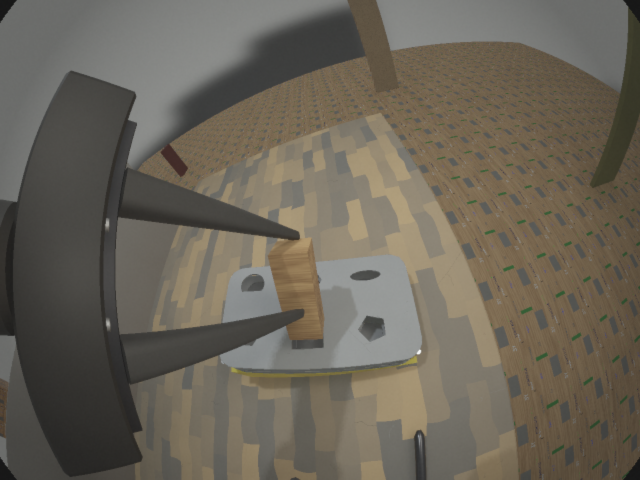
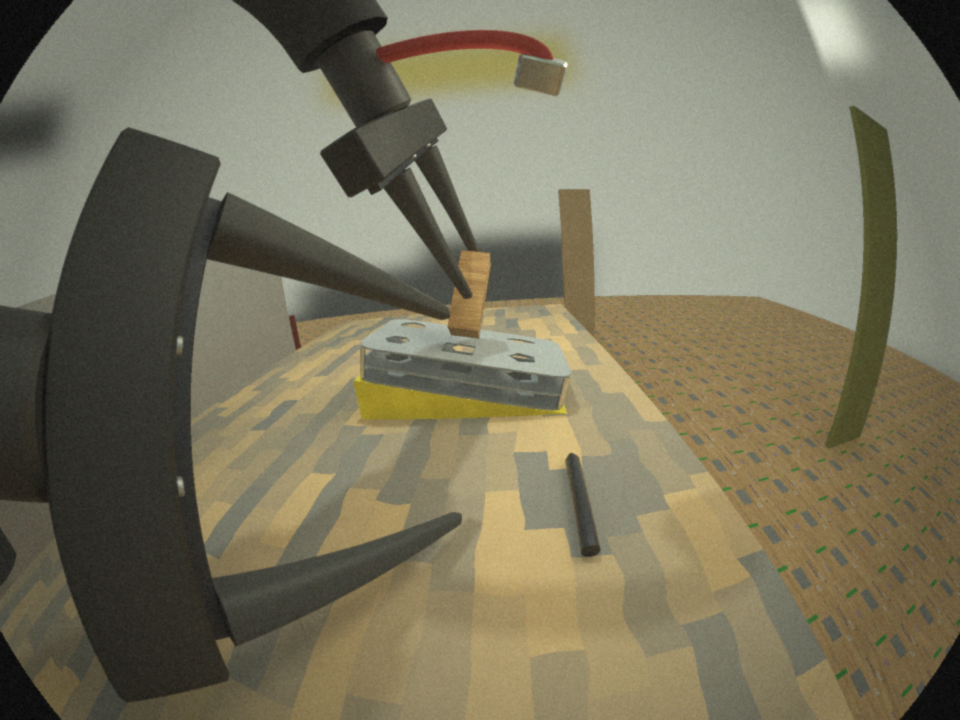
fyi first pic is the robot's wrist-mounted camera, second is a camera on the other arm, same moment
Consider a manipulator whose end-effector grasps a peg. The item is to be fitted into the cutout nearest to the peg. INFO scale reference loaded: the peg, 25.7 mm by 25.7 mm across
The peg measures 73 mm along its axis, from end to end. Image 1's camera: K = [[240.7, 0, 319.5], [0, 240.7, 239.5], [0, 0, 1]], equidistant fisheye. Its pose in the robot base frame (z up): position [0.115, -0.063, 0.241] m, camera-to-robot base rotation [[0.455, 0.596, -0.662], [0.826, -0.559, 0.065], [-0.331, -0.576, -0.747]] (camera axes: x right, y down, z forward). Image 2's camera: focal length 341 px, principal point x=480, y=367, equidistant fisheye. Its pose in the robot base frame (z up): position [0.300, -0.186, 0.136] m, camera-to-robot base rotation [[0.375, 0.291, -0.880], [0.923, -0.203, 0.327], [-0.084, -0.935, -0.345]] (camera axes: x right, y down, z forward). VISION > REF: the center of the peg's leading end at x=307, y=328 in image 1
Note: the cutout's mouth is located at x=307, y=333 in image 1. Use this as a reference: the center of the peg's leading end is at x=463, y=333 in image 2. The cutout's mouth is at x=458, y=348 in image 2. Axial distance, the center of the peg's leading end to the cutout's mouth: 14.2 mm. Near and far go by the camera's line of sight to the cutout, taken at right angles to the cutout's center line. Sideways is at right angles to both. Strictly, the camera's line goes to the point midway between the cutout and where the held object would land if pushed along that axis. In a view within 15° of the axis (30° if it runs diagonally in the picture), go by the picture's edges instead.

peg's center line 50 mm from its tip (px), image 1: x=296, y=275
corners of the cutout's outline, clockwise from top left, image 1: x=292, y=320, x=322, y=318, x=323, y=347, x=292, y=348
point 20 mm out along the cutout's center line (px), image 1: x=303, y=326
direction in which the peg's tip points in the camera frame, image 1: [0.13, 0.93, 0.35]
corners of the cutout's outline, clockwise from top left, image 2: x=446, y=341, x=475, y=346, x=472, y=355, x=441, y=350
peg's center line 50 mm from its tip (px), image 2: x=472, y=280
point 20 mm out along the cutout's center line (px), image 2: x=461, y=326
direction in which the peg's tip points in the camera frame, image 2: [-0.14, 0.97, -0.17]
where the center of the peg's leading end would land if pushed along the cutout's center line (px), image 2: x=462, y=348
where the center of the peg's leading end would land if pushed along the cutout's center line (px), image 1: x=310, y=333
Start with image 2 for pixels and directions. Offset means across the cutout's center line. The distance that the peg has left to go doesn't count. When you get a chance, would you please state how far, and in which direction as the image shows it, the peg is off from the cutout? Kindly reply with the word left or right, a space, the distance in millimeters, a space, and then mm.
right 2.8 mm
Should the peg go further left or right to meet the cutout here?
left
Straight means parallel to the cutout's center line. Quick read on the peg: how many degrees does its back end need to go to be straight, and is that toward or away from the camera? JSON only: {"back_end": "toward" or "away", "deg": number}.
{"back_end": "toward", "deg": 31}
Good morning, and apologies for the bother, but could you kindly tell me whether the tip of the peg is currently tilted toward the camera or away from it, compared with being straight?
Toward
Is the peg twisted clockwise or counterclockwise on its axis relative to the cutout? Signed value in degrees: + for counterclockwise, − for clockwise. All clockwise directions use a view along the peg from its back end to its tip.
-2
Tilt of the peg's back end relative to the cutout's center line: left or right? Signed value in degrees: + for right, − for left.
3
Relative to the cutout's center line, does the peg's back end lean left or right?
right
